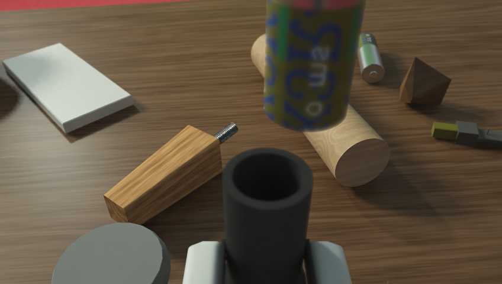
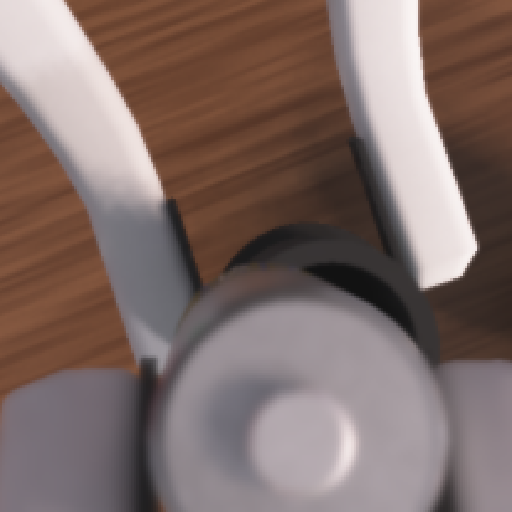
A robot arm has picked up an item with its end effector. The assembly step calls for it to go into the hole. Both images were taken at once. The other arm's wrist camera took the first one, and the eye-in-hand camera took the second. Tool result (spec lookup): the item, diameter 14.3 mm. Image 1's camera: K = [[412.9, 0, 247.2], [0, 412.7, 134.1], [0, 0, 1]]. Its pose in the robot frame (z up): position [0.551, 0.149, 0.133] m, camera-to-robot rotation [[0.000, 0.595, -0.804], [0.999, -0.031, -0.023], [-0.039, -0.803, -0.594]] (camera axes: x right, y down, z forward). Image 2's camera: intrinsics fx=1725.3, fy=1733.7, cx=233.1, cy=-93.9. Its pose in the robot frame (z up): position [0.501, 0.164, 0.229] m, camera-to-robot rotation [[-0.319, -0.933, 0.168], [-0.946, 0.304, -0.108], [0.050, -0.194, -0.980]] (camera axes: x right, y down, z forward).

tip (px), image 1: [304, 109]
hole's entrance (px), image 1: [267, 175]
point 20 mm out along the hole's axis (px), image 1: [270, 91]
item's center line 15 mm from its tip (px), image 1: [312, 27]
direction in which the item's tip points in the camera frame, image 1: [0.00, 0.81, 0.59]
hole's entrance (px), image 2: [332, 349]
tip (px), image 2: [265, 358]
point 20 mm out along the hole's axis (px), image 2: [351, 369]
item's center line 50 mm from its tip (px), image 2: [298, 439]
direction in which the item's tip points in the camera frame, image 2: [-0.01, 0.18, 0.98]
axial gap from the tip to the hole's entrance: 17.8 mm
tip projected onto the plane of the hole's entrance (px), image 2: [258, 342]
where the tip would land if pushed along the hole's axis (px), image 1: [297, 184]

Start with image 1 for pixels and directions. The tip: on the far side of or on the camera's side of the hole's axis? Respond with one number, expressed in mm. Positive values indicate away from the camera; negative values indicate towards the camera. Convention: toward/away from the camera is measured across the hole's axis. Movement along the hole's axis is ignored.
-1.9

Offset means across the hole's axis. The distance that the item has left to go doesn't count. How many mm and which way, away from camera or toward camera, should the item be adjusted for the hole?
1.9 mm away from the camera.

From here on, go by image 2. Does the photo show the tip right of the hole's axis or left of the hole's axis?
left

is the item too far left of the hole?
yes

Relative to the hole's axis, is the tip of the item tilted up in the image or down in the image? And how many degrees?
0°
